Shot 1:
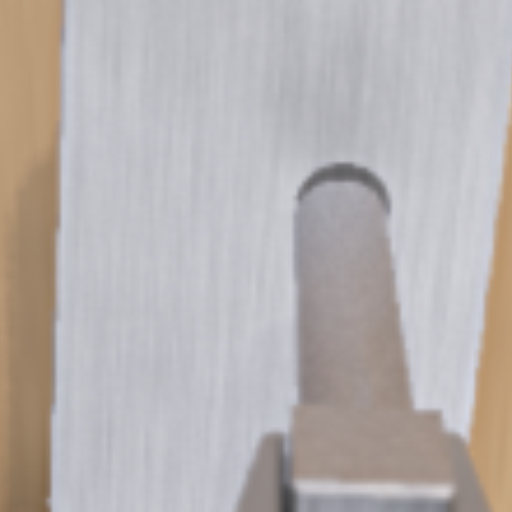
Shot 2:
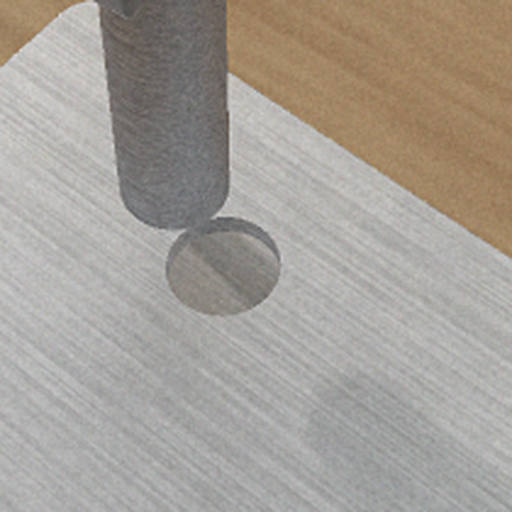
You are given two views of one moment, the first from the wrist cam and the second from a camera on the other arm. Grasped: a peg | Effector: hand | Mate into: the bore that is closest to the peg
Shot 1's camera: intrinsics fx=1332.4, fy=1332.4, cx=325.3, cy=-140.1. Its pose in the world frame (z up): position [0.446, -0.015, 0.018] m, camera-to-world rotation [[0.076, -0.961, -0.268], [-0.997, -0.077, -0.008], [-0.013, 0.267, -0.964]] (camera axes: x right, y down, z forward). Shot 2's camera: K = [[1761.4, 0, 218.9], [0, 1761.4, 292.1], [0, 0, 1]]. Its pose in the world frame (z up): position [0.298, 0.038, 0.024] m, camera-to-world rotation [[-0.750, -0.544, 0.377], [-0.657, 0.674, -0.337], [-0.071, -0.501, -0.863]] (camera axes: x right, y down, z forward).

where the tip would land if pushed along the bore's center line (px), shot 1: [340, 172]
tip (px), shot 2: [174, 183]
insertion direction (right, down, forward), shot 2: [0.07, 0.50, 0.86]
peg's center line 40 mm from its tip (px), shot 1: [362, 496]
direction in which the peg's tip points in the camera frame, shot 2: [0.02, 0.52, 0.85]
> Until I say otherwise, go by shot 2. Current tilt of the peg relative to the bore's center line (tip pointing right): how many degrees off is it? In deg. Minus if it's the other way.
-3
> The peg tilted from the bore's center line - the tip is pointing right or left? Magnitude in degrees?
left, 3°
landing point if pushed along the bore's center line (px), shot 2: [184, 246]
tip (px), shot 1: [340, 222]
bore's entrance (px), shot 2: [223, 265]
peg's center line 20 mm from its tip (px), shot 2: [165, 46]
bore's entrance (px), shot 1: [343, 205]
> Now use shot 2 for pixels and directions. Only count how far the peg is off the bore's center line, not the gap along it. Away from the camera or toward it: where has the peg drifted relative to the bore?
Away from it
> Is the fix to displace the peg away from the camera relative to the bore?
No
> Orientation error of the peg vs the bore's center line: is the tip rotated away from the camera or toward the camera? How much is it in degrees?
toward, 1°
